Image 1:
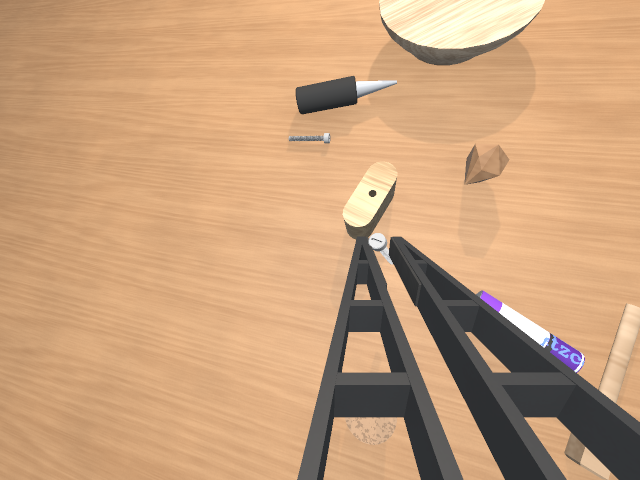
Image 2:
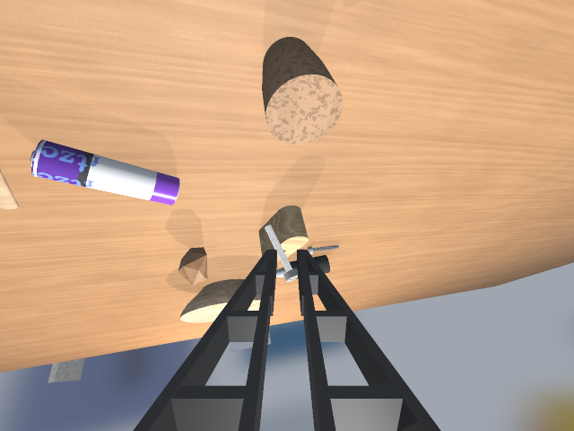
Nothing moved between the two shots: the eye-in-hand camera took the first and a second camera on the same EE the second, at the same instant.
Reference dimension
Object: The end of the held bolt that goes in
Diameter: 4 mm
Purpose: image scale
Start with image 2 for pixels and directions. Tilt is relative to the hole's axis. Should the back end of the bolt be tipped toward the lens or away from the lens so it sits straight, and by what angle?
Toward the lens, 4°

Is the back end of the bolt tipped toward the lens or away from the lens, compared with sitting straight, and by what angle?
Away from the lens, 4°

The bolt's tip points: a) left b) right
a

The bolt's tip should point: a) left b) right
b

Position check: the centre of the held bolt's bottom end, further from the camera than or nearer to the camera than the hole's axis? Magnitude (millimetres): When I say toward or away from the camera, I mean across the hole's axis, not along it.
42 mm nearer

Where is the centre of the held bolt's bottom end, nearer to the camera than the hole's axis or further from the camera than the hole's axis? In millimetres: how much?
42 mm nearer

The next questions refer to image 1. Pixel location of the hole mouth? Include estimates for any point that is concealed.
(372, 193)

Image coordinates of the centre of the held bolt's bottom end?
(392, 261)

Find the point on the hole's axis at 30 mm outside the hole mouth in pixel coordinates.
(372, 164)

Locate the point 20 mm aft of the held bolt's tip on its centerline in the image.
(383, 249)

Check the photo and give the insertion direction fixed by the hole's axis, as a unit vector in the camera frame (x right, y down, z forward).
[0.18, 0.31, 0.93]

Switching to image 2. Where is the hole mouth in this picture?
(282, 251)

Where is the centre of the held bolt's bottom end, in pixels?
(267, 226)

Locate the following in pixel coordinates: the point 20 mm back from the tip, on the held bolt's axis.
(283, 257)

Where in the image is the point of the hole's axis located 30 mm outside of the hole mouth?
(290, 293)

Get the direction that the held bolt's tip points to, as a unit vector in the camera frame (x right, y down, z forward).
[-0.44, -0.81, 0.40]

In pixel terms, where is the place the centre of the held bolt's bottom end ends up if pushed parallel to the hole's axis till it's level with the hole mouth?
(267, 225)

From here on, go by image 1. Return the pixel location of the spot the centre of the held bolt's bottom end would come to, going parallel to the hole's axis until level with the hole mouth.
(392, 261)

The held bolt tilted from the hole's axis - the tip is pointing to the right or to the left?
right

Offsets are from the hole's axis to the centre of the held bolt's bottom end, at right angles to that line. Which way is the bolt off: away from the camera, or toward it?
toward
